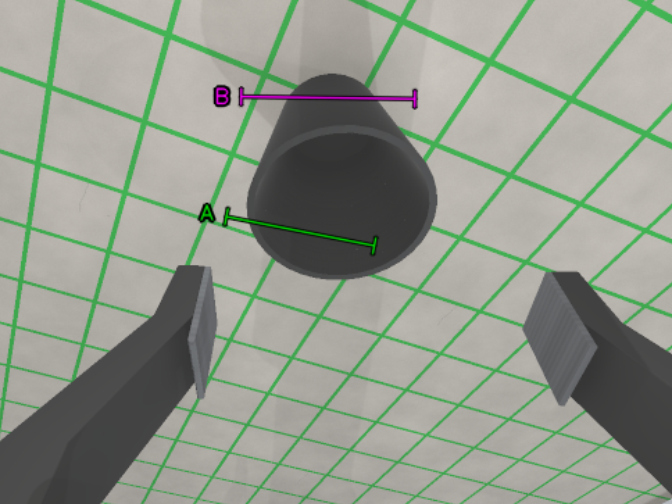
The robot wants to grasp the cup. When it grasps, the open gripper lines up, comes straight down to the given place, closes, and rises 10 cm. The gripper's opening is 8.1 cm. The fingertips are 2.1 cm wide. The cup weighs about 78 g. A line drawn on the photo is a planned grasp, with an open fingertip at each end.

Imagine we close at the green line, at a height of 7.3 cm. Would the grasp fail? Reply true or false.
true
